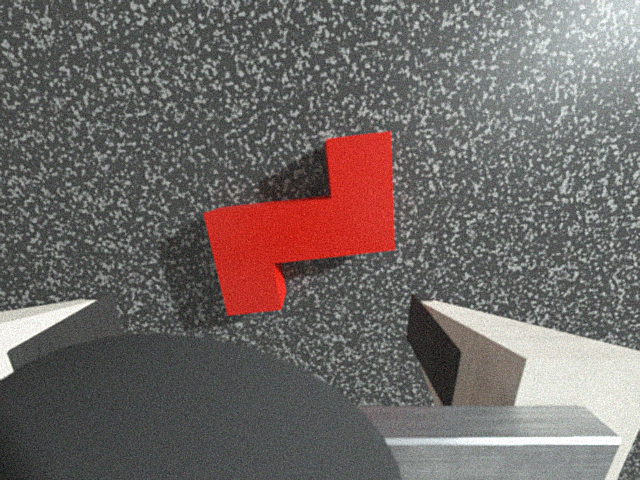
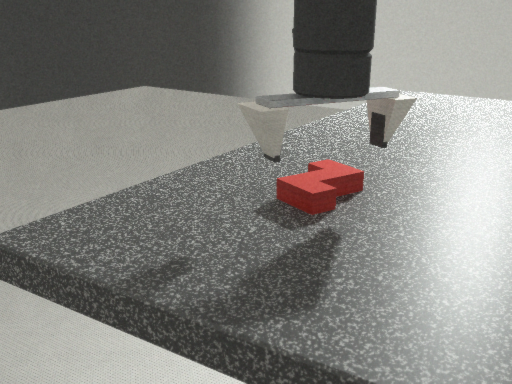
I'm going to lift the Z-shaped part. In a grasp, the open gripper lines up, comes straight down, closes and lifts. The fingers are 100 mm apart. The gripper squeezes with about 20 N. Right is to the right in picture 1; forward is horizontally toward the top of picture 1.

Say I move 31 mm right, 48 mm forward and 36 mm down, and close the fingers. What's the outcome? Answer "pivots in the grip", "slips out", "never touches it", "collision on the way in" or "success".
success
